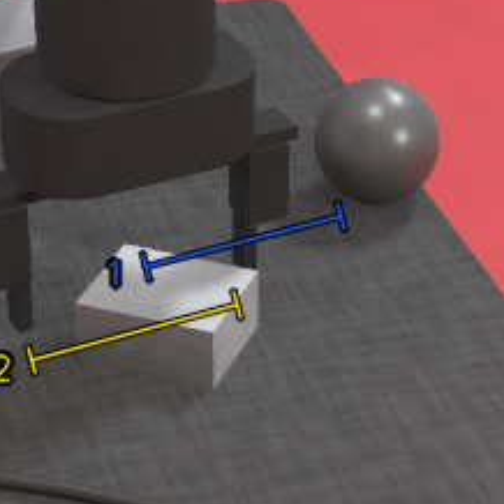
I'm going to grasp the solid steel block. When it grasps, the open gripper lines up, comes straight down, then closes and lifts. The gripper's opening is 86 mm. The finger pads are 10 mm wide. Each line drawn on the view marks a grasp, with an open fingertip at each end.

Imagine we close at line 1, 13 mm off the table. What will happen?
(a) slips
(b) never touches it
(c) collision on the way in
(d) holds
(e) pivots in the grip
c
